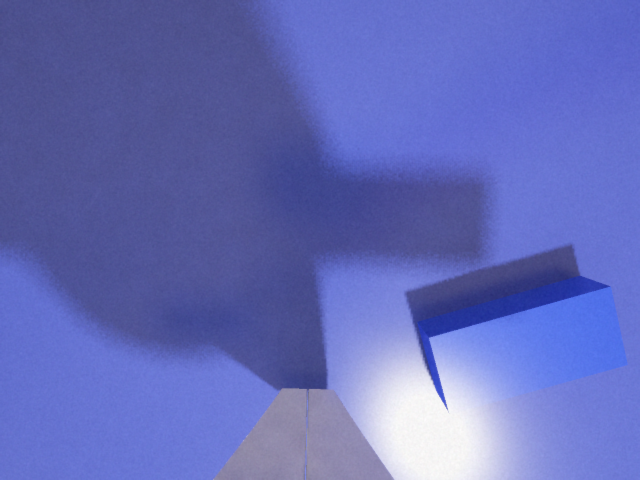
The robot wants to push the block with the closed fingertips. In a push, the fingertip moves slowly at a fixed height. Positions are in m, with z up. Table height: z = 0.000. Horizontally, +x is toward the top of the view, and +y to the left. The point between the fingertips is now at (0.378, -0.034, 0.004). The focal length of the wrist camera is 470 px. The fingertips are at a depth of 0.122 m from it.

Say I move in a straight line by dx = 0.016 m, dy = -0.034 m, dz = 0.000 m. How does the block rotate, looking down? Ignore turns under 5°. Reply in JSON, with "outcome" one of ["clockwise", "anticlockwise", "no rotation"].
{"outcome": "clockwise"}

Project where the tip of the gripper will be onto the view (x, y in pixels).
(441, 336)

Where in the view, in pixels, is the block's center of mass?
(517, 342)

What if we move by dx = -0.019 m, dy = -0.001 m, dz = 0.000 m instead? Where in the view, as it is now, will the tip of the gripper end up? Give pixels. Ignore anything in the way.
(312, 464)
